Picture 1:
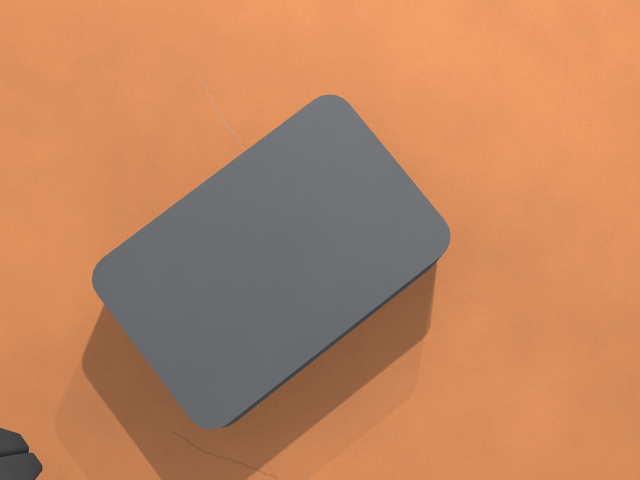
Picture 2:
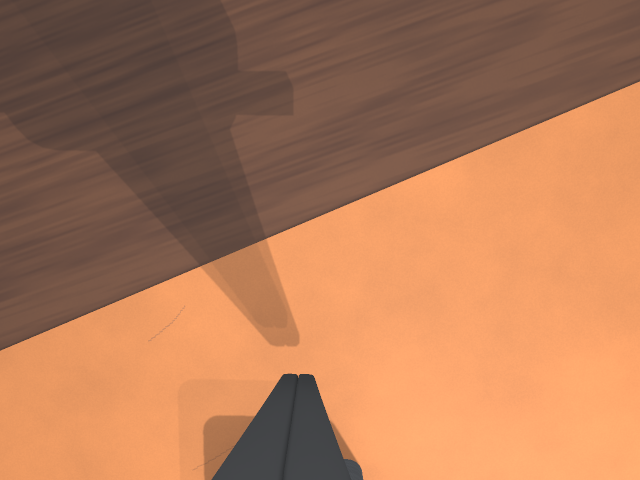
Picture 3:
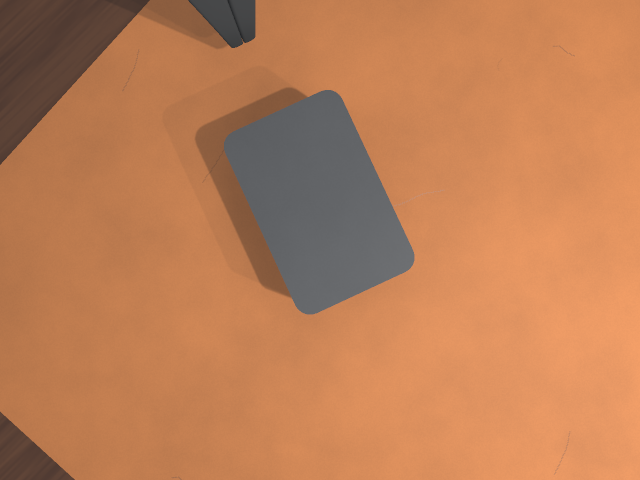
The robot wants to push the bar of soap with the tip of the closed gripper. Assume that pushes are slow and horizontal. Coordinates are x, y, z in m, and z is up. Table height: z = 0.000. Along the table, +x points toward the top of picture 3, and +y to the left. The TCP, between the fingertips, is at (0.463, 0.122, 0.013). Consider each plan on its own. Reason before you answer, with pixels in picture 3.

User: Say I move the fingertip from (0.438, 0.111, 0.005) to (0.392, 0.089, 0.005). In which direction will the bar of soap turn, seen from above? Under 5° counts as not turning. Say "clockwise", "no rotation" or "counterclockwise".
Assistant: Center of mass: (318, 205)
Path: (266, 95) to (306, 182)
The line of the push goes through the center of mass.
That leaves almost no lever to turn it.
Answer: no rotation

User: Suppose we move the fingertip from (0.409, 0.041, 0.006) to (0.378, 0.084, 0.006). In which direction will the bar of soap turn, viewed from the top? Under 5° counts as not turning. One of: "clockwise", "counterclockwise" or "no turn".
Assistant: Center of mass: (318, 205)
Path: (399, 149) to (317, 208)
The line of the push goes through the center of mass.
That leaves almost no lever to turn it.
Answer: no turn

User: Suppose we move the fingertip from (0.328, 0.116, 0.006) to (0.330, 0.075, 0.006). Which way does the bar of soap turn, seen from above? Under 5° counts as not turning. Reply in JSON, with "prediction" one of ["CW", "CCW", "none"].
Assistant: Center of mass: (318, 205)
Path: (255, 304) to (334, 300)
Looking along the push, its line passes 0.049 m right of the center of mass.
Pushing on the right turns it counterclockwise.
Answer: {"prediction": "CCW"}

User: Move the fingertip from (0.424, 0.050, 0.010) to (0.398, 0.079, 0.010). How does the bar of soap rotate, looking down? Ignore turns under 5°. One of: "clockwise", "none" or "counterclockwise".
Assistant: Center of mass: (318, 205)
Path: (383, 117) to (326, 168)
Looking along the push, its line passes 0.012 m right of the center of mass.
Pushing on the right turns it counterclockwise.
Answer: counterclockwise

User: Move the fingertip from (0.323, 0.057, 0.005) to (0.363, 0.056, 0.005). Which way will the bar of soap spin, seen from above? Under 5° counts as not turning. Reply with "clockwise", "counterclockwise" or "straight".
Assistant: Center of mass: (318, 205)
Path: (367, 313) to (370, 237)
Looking along the push, its line passes 0.028 m right of the center of mass.
Pushing on the right turns it counterclockwise.
Answer: counterclockwise

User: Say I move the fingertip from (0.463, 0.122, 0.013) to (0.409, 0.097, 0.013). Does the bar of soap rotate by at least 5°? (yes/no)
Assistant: Center of mass: (318, 205)
Path: (241, 39) to (291, 145)
The line of the push goes through the center of mass.
That leaves almost no lever to turn it.
Answer: no

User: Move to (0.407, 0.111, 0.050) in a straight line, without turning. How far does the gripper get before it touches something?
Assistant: Path of the gripper's tip: (241, 39) to (248, 123)
Height above the table: 0.013 m to 0.050 m
Nothing is in the way.
Answer: All the way

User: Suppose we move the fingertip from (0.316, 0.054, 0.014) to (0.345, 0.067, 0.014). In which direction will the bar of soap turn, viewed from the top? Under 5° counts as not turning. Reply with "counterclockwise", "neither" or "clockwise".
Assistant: Center of mass: (318, 205)
Path: (378, 331) to (350, 272)
The line of the push goes through the center of mass.
That leaves almost no lever to turn it.
Answer: neither
